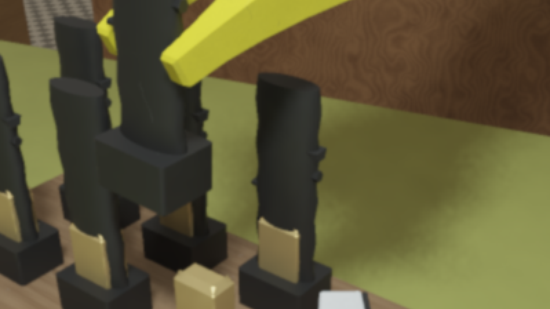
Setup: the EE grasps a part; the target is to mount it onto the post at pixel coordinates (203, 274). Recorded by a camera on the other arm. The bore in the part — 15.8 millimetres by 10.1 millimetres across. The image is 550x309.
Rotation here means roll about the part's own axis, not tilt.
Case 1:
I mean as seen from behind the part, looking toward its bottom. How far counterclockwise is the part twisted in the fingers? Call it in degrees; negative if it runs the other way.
9

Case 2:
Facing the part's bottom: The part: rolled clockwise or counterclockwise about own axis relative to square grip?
Clockwise
